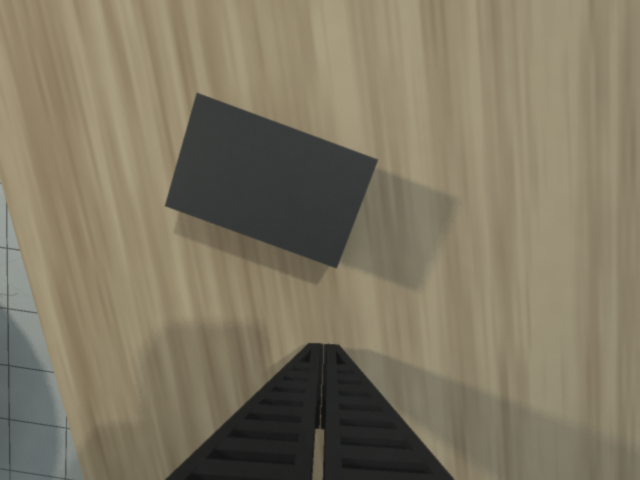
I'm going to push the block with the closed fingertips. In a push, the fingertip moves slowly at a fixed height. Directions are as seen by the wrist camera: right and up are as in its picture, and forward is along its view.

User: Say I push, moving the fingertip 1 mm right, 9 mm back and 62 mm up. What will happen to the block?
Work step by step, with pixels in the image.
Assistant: The push goes from (323, 354) to (327, 203).
In the image, it goes mostly up.
The center of mass is at (275, 184).
The push's line passes right of the center of mass.
Pushing up, right of the center of mass, turns it counterclockwise.
Answer: It slides, and turns counterclockwise by about 30° (seen from above).

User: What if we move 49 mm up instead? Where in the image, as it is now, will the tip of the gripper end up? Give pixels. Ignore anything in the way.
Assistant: (323, 236)

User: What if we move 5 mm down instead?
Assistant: (323, 365)

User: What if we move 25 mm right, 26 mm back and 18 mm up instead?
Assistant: (399, 330)
